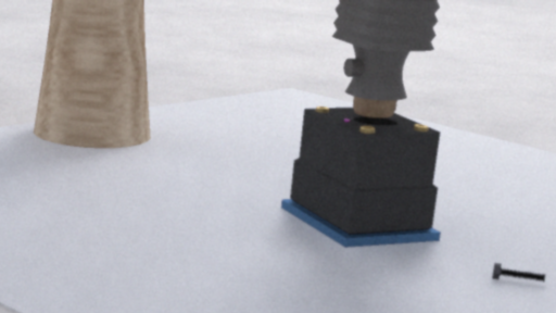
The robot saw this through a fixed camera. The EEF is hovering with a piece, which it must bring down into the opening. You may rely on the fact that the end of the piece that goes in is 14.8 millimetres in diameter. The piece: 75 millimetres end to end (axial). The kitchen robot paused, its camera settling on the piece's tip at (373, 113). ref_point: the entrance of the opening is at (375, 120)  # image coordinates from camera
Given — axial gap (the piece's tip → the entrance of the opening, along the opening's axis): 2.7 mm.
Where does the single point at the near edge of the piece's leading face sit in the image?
(373, 117)
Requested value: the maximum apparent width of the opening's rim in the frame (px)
45 px
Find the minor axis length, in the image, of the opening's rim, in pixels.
9 px
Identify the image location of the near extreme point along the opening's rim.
(374, 124)
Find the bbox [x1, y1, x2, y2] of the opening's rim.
[352, 115, 398, 125]
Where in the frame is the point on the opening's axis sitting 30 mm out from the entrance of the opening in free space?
(386, 32)
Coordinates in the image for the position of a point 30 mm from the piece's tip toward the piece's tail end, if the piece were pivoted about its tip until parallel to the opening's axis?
(384, 25)
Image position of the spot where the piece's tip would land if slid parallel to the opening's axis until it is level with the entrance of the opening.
(372, 121)
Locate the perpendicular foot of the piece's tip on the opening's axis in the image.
(376, 112)
